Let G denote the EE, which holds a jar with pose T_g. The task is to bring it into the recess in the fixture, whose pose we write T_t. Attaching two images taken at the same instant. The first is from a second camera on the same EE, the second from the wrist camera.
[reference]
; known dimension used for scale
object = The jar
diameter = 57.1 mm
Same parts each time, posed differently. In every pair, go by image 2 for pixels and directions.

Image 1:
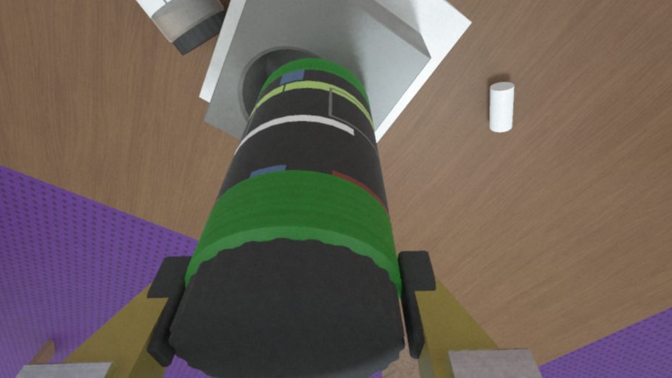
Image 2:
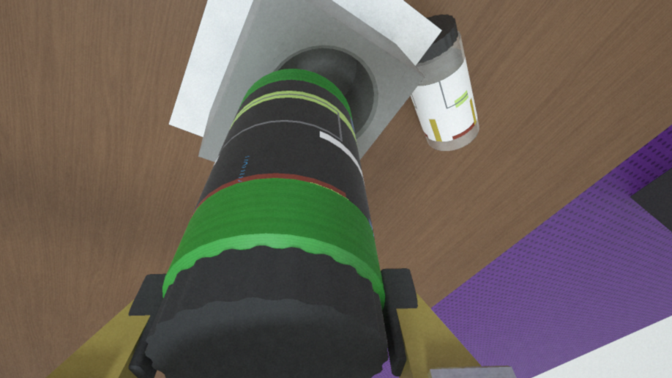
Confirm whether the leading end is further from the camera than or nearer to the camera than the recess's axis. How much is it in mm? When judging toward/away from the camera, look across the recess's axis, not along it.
further, 0.2 mm
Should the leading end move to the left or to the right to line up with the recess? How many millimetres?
right, 15.3 mm
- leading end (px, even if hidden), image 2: (296, 124)
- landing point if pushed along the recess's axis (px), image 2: (294, 111)
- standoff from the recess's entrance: 13.3 mm

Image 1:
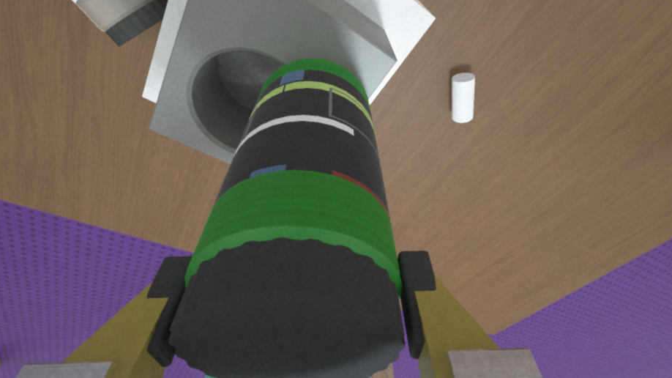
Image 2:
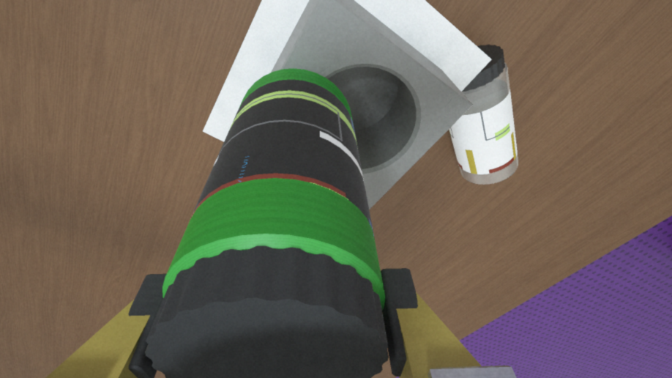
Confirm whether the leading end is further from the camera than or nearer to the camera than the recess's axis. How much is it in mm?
nearer, 3.5 mm
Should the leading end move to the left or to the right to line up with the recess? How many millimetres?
right, 33.1 mm
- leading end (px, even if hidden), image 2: (296, 123)
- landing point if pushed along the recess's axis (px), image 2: (296, 123)
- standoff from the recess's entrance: 0.2 mm

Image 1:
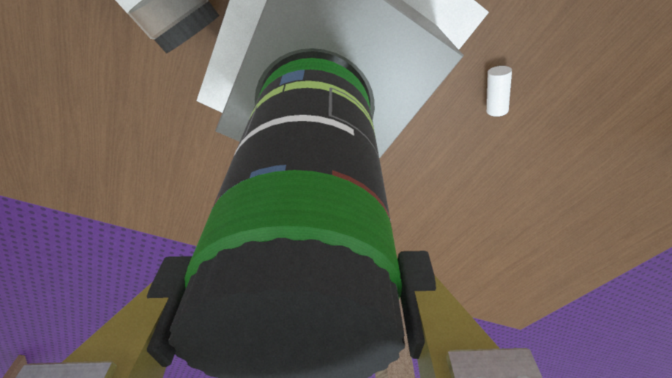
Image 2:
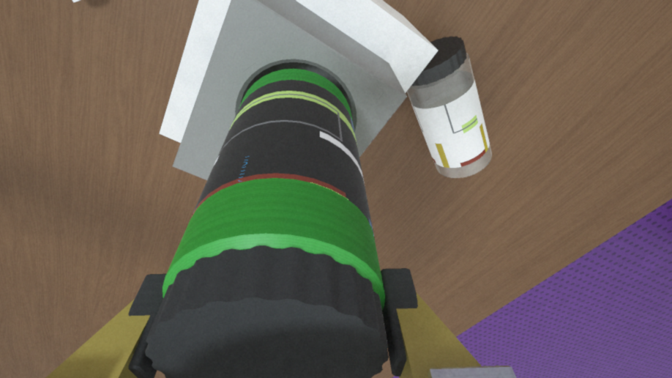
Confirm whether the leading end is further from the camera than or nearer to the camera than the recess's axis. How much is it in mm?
0.0 mm
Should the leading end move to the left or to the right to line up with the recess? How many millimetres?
0.0 mm
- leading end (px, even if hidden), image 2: (296, 124)
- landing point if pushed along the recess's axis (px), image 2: (296, 121)
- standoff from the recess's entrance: 2.6 mm

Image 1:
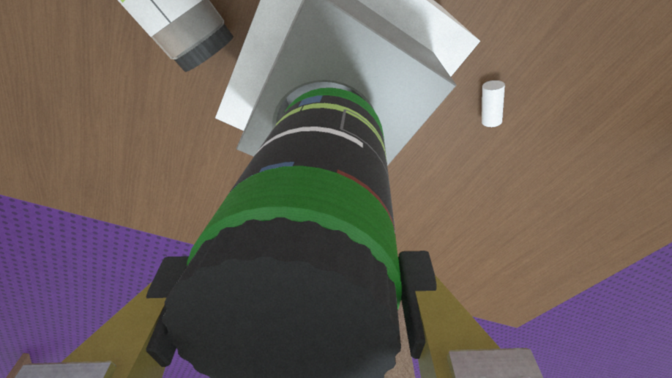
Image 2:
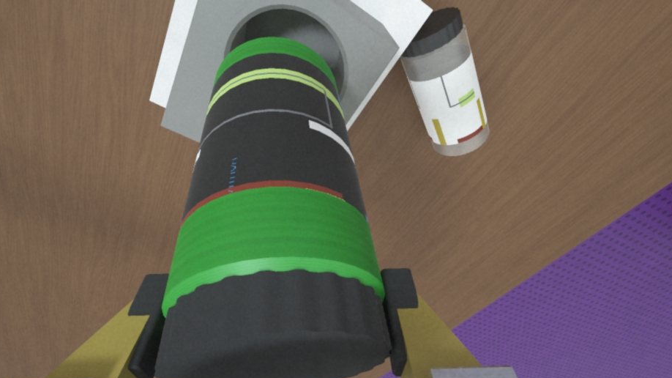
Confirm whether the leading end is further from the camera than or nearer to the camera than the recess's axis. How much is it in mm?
further, 5.3 mm
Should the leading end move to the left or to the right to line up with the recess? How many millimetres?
right, 2.2 mm
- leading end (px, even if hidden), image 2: (277, 96)
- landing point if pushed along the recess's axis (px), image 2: (280, 84)
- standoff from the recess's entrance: 15.8 mm
